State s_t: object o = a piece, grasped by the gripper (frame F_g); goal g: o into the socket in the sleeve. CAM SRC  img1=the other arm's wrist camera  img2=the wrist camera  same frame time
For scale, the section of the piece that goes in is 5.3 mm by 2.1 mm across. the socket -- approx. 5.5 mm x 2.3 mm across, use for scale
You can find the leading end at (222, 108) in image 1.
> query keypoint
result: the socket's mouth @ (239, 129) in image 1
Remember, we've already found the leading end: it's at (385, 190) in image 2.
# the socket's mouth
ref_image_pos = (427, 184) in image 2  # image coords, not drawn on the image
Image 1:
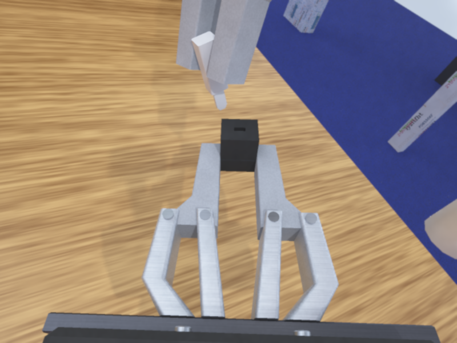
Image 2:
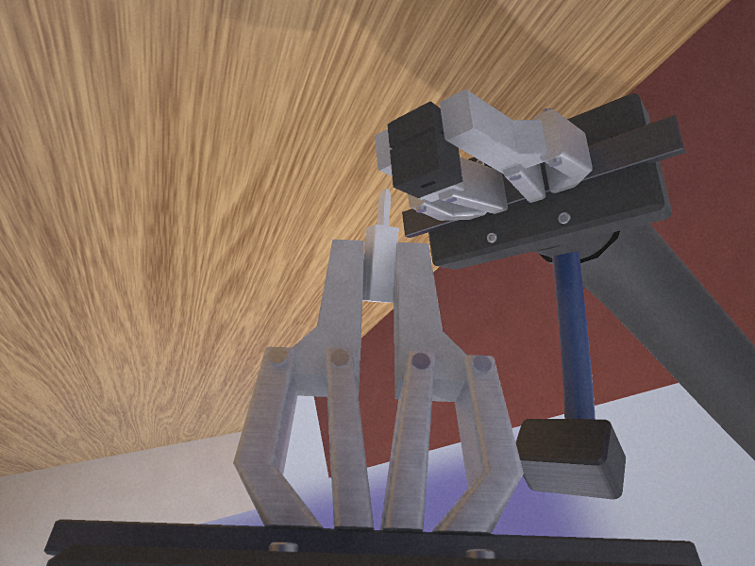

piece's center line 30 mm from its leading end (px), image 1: (207, 51)
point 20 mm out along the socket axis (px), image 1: (242, 93)
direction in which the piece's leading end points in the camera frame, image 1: [0.20, 0.62, 0.76]
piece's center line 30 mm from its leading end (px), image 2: (378, 284)
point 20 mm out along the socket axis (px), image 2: (434, 243)
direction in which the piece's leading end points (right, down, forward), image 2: [0.08, -0.99, 0.08]
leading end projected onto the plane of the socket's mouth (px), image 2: (384, 183)
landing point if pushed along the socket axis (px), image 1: (222, 112)

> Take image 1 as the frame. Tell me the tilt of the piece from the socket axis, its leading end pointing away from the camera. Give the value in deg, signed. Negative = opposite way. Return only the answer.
1

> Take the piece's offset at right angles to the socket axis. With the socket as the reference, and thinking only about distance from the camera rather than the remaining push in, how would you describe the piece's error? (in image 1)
Further from the camera than the target

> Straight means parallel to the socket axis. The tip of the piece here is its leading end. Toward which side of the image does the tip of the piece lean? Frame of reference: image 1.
Right

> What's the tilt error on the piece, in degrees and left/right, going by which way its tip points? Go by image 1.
12° right

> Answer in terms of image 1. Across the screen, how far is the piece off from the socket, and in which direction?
8.7 mm to the left

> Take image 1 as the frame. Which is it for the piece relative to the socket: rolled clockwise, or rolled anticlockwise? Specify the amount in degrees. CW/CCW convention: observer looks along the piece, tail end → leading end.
anticlockwise, 28 degrees

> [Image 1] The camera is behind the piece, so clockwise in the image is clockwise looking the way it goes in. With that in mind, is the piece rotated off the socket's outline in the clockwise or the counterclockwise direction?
It's rotated off in the counterclockwise direction.

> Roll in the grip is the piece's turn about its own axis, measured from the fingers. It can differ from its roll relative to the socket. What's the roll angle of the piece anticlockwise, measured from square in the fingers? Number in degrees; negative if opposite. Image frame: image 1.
-20
